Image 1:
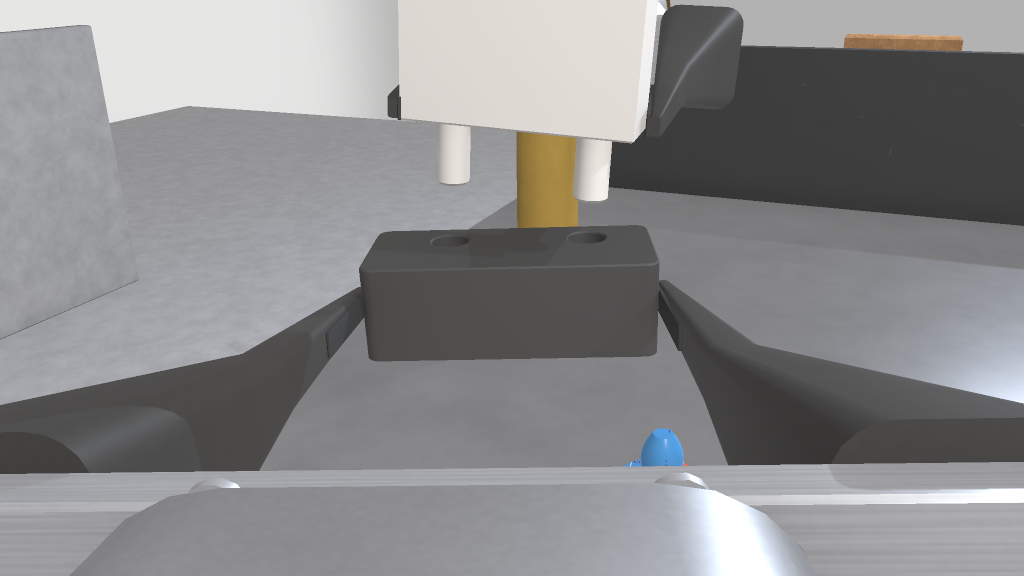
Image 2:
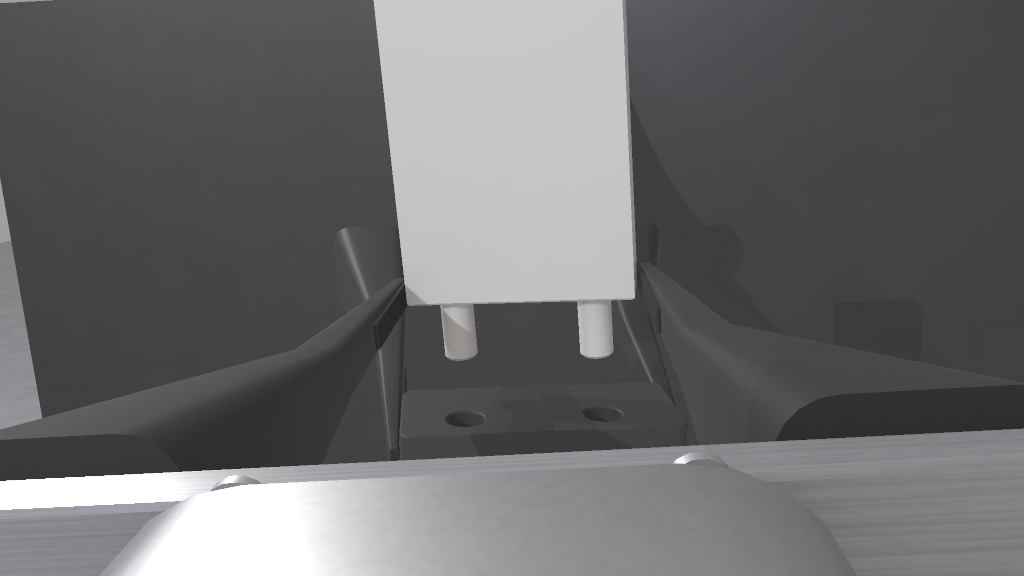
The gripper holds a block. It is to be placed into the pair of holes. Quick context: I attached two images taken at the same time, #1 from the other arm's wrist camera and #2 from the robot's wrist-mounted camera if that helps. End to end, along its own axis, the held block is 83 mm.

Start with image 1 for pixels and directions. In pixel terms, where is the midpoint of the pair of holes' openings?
x=518, y=238
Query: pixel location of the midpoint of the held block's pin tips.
x=519, y=190
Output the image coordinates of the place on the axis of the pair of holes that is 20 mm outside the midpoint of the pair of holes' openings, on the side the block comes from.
x=514, y=141
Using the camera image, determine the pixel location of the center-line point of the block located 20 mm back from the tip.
x=524, y=86
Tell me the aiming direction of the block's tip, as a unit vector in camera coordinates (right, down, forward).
[-0.04, 0.92, 0.38]
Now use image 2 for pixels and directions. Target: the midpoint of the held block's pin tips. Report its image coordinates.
x=528, y=355
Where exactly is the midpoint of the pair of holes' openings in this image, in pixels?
x=534, y=415
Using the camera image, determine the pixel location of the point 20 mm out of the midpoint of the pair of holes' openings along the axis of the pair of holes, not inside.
x=535, y=320
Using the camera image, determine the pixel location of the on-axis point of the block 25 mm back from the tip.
x=519, y=234
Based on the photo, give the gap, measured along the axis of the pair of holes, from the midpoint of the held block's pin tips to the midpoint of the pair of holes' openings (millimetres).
11.3
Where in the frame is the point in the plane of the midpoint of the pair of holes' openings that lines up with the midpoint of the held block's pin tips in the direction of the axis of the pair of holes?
x=528, y=407
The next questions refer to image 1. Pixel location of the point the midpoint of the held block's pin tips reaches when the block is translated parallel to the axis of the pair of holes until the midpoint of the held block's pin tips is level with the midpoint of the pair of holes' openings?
x=521, y=245
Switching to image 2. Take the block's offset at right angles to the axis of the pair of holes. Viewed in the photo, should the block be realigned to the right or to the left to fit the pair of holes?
Right
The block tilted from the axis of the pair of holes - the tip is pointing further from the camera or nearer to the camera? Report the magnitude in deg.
0°
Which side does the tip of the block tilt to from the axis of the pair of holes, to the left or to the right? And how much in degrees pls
4° right
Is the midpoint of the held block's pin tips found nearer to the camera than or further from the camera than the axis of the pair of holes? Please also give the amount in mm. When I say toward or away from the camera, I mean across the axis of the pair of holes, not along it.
4.4 mm further
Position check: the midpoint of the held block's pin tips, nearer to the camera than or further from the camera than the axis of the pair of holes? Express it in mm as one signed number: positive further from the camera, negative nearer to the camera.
+4.4
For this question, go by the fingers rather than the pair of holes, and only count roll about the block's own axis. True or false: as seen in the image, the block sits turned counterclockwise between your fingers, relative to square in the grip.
False
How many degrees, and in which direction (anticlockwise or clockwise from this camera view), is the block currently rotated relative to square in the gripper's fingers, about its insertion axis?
8°, clockwise
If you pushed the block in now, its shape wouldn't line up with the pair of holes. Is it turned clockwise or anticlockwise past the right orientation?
It's turned clockwise past it.
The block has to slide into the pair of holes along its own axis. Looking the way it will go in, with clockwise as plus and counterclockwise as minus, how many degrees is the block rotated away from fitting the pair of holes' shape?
+15°
